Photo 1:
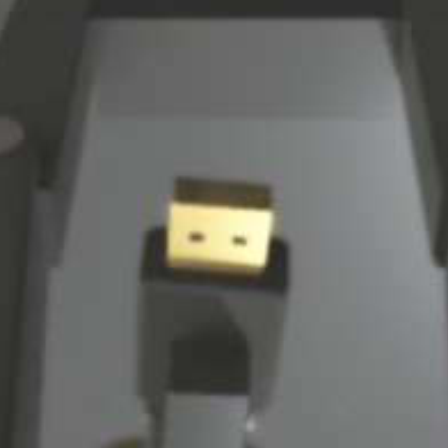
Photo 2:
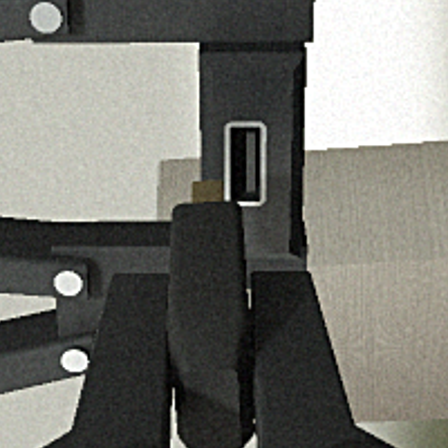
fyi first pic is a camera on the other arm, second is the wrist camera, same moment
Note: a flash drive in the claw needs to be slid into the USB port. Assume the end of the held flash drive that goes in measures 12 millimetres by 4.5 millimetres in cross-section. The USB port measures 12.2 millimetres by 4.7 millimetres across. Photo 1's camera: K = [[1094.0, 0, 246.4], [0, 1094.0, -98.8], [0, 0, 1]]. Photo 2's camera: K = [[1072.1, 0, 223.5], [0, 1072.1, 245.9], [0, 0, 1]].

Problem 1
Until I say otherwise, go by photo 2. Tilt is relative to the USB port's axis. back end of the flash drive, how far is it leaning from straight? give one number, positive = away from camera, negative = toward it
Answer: +5°
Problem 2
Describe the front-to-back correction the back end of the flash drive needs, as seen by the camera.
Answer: Leaning toward the camera
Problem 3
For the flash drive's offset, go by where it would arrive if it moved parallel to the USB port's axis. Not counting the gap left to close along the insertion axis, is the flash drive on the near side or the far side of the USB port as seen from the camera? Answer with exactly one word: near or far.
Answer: far
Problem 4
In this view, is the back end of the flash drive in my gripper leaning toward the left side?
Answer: No
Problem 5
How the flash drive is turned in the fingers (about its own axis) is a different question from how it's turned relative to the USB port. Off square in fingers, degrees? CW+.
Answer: -2°
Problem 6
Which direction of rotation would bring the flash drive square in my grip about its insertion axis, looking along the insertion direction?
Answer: Clockwise
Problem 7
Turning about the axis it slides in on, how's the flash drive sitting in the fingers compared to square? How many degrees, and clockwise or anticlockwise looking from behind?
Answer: 2 degrees anticlockwise
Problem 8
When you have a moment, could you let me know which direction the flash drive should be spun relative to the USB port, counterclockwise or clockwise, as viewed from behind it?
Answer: Clockwise
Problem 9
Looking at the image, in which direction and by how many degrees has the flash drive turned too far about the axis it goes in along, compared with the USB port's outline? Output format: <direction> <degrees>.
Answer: counterclockwise 2
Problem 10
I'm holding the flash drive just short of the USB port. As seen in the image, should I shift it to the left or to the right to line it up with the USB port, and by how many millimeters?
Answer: To the right, 5.0 mm
